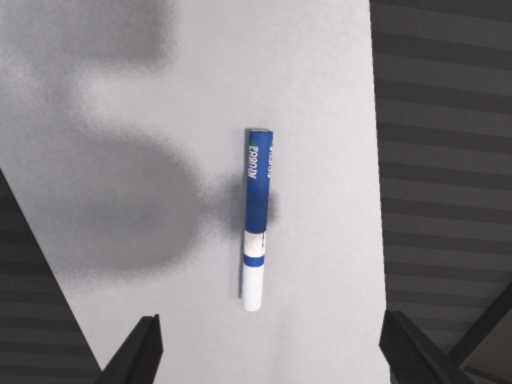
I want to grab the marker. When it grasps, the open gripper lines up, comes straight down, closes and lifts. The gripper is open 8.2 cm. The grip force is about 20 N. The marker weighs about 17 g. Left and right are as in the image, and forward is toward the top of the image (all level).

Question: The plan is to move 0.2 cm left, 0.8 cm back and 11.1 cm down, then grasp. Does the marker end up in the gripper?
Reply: Yes

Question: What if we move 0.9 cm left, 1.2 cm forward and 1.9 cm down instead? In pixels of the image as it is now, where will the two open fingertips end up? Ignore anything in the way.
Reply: [148, 275] and [344, 272]

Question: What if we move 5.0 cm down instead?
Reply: [187, 258] and [340, 256]

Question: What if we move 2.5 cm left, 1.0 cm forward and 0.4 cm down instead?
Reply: [93, 303] and [314, 299]

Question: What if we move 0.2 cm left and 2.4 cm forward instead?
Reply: [147, 275] and [385, 272]
